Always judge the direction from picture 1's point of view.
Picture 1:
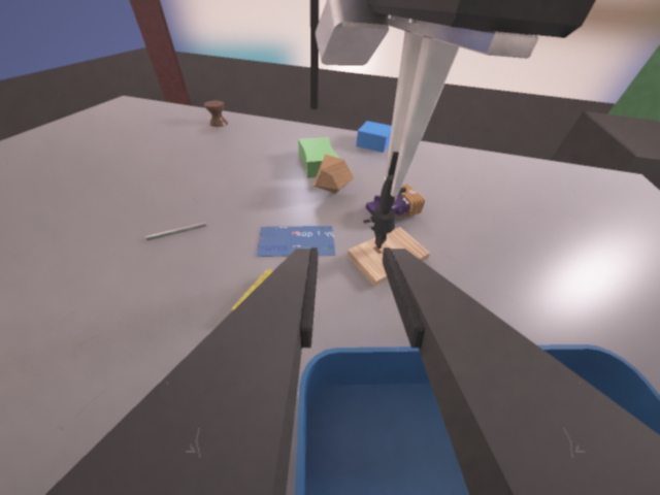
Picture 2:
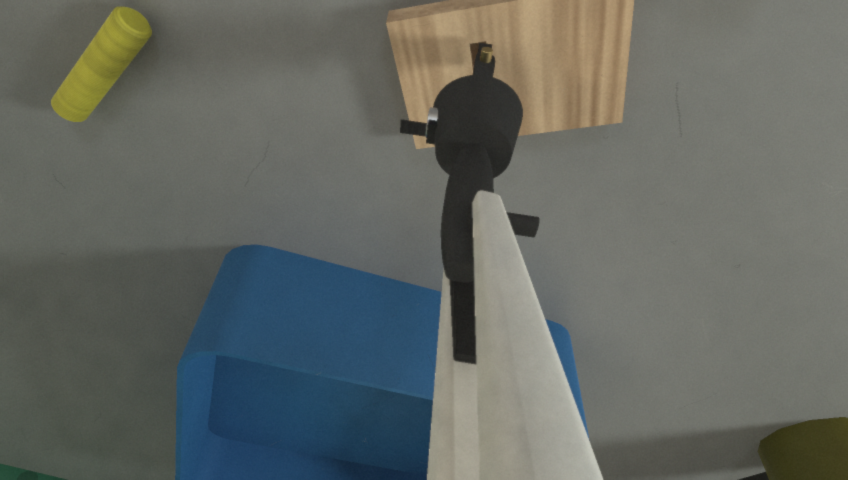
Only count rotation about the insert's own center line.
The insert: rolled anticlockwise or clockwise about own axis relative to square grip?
Anticlockwise
